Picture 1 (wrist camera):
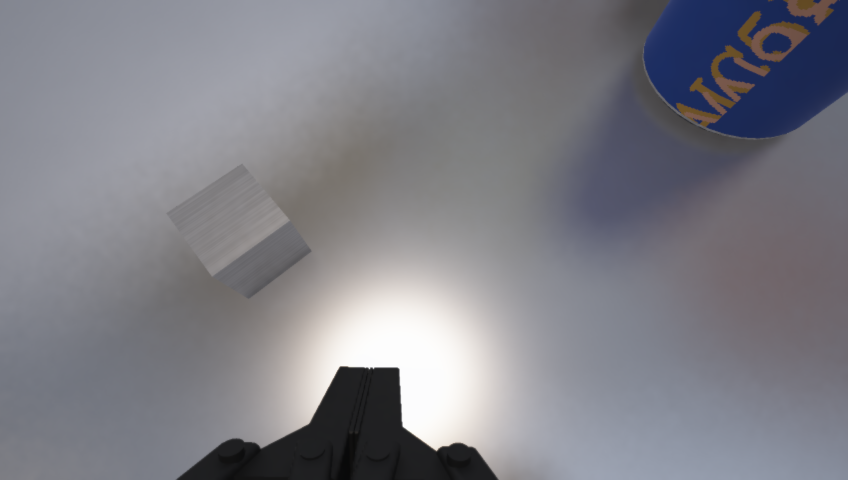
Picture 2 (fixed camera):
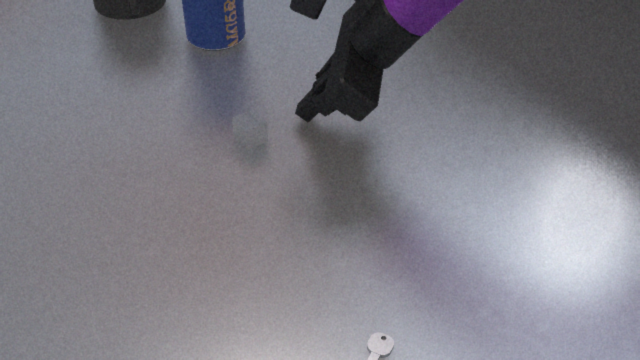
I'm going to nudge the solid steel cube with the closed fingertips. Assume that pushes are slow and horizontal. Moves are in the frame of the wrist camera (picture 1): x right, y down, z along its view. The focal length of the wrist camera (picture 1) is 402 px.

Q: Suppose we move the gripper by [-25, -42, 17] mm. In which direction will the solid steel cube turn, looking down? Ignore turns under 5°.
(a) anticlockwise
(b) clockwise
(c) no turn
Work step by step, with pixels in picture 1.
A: The push goes from [369, 393] to [295, 239].
In picture 1, it goes mostly up.
The center of mass is at [245, 233]. Projected to the push's height, it's at [252, 240].
The push's line passes right of the center of mass.
Pushing up, right of the center of mass, turns it counterclockwise.
Answer: a

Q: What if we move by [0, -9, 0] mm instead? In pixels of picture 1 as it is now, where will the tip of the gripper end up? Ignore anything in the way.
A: [369, 360]

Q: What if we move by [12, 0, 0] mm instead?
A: [415, 393]
